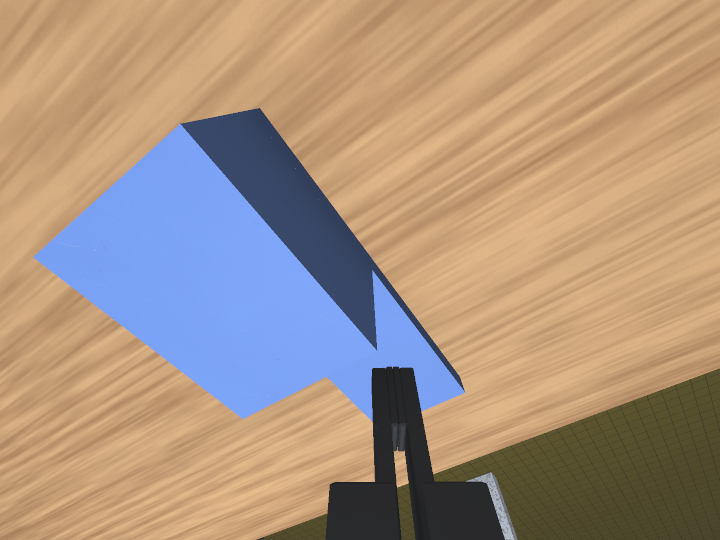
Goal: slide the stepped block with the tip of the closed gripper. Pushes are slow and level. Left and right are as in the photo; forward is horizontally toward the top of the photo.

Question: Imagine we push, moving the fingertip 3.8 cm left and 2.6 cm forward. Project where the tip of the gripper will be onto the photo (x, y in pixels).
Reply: (276, 320)

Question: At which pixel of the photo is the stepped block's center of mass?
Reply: (282, 281)

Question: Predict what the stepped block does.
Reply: It slides along with almost no turn.

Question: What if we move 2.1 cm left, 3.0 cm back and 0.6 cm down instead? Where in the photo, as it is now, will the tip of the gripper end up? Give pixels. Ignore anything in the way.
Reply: (337, 419)

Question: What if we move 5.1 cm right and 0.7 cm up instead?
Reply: (543, 396)
